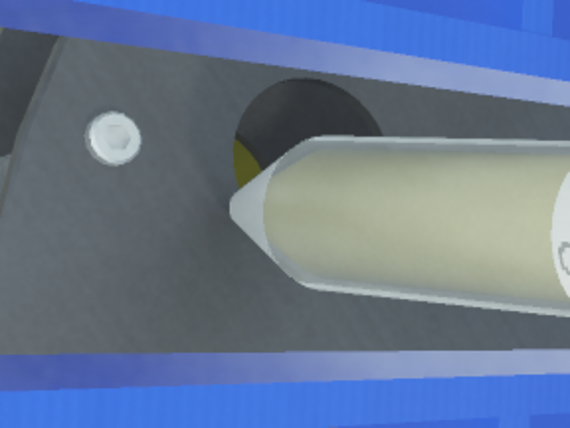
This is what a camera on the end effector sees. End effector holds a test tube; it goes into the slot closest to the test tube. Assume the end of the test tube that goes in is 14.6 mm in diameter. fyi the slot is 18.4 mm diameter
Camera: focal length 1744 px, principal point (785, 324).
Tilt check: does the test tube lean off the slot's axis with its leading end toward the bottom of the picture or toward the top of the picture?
Up
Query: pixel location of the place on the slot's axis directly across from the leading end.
(328, 160)
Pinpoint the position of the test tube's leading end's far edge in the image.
(260, 202)
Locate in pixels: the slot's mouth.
(315, 164)
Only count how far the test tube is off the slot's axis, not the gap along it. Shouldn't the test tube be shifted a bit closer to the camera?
No
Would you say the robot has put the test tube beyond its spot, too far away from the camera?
No
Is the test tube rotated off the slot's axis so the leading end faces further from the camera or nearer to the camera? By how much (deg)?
4.5 degrees nearer
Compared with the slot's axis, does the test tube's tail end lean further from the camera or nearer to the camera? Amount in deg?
4.5 degrees further
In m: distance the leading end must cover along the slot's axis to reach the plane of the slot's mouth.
0.0029 m
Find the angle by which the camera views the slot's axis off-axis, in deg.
31.0
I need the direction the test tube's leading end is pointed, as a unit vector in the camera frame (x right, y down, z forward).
[-0.79, -0.08, 0.61]
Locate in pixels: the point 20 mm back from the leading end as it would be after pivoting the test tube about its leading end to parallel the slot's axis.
(349, 177)
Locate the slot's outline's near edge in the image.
(238, 187)
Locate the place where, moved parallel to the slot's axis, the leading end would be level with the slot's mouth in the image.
(231, 211)
